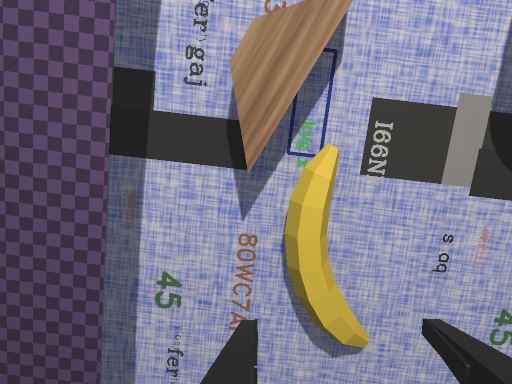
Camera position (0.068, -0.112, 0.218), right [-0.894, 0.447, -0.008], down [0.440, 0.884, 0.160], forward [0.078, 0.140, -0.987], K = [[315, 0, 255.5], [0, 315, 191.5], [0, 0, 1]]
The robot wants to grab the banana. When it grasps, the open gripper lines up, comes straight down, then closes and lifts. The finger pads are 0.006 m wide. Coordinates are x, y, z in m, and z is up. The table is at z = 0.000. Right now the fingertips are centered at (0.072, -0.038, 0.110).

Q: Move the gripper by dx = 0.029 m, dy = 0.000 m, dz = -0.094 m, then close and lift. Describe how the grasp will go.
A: A finger hits the banana on the way in.
